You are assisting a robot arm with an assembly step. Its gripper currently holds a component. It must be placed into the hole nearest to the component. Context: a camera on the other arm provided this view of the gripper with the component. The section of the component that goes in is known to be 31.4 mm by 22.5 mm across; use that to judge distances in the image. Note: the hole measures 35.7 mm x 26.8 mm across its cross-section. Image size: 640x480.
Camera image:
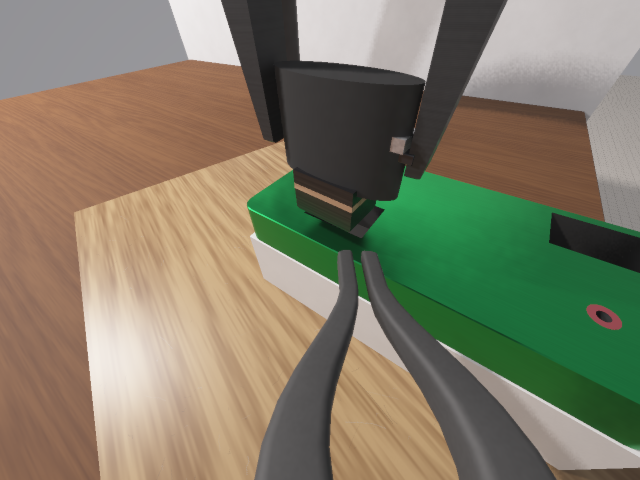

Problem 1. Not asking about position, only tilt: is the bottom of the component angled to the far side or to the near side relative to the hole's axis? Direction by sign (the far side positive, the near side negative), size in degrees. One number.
0
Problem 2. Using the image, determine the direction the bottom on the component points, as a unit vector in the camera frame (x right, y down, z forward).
[0.03, 0.70, 0.72]
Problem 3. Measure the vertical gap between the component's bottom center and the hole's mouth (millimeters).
9 mm
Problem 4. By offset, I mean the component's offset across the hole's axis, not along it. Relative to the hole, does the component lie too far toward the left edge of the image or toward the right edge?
It lies too far toward the left edge.
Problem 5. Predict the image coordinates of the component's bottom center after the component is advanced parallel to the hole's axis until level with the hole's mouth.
(335, 221)
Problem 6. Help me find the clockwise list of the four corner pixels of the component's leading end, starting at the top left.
(299, 208), (325, 188), (373, 208), (349, 232)
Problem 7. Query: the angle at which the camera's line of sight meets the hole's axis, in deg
51°
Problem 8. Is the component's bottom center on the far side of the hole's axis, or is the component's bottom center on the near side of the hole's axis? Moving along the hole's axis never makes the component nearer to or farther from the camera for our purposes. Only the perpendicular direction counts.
near side
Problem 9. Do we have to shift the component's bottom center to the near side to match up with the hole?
no
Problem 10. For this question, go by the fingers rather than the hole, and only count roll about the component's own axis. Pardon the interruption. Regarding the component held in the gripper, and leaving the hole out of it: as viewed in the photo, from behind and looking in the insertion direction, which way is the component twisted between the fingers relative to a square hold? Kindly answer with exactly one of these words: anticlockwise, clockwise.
clockwise
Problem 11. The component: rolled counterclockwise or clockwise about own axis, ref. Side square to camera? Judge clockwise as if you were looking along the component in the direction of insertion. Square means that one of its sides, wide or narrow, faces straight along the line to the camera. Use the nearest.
clockwise
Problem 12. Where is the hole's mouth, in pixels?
(344, 211)
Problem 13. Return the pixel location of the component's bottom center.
(335, 208)
